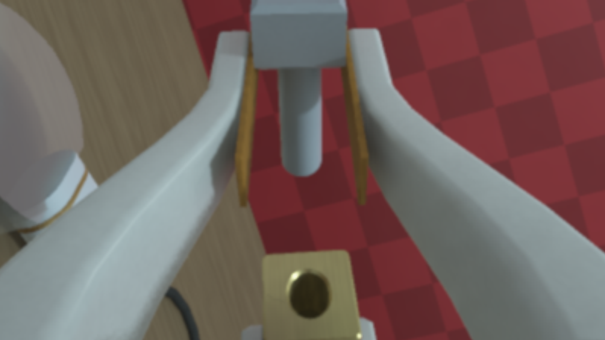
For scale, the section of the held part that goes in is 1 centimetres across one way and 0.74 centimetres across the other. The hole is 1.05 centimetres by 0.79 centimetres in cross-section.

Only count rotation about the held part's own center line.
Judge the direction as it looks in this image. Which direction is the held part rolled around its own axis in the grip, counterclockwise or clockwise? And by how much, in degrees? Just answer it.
0°
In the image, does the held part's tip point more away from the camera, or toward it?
Away
